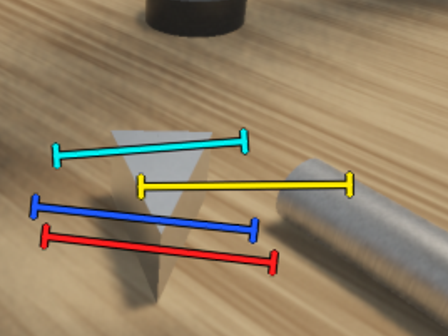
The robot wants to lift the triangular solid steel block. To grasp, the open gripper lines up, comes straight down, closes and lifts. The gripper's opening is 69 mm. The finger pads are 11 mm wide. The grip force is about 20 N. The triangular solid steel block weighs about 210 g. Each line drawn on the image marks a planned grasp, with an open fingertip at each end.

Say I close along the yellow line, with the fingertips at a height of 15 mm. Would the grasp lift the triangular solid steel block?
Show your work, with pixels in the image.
Open fingertips: (141, 186) and (349, 184)
Way in: a finger hits the triangular solid steel block at (128, 167).
Answer: No.
